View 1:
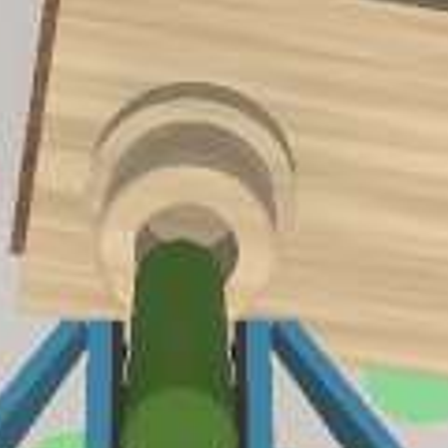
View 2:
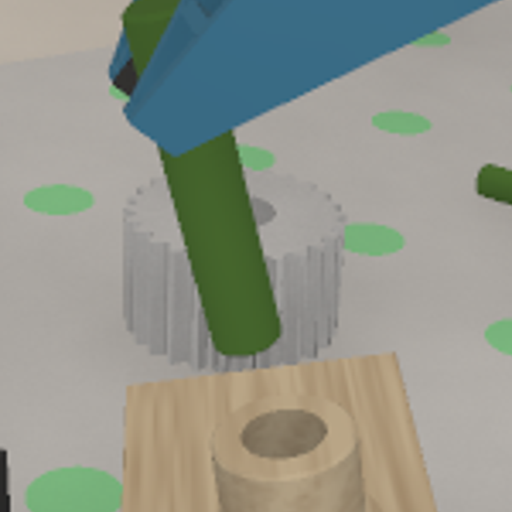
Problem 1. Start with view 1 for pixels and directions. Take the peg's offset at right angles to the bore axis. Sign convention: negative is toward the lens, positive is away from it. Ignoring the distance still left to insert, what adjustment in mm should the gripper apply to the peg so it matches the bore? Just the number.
2
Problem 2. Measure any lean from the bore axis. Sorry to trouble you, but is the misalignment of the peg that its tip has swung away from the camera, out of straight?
Yes
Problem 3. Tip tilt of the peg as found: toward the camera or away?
As found, the tip is tilted 6° away from the camera.
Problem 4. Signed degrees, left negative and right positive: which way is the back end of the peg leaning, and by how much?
+2°
